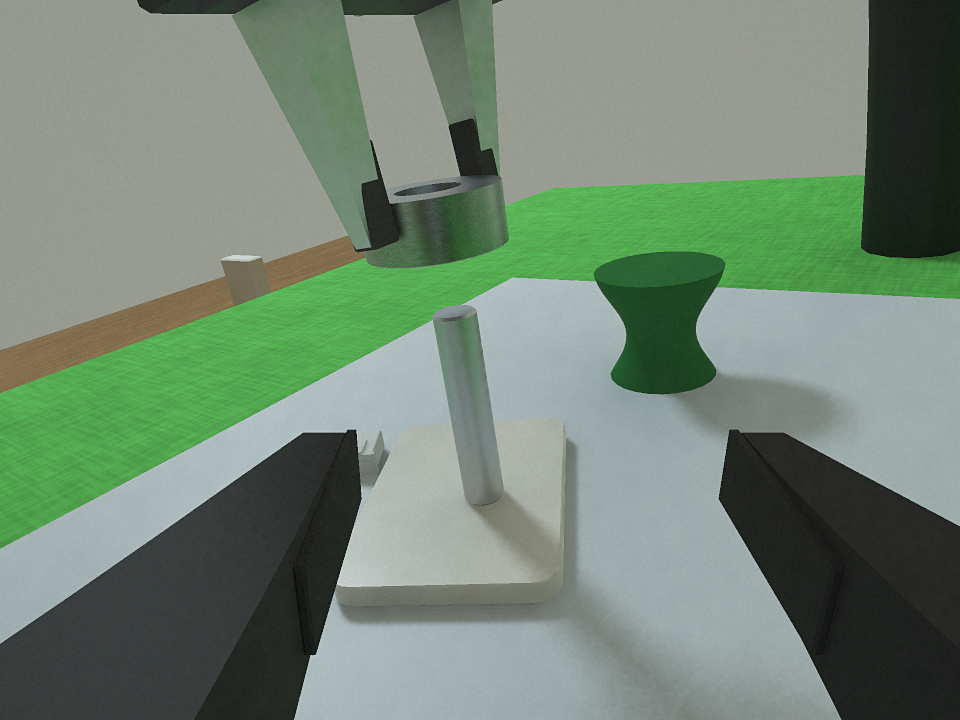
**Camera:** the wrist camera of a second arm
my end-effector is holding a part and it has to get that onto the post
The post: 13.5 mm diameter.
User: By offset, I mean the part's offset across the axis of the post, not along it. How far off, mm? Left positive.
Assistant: 2 mm
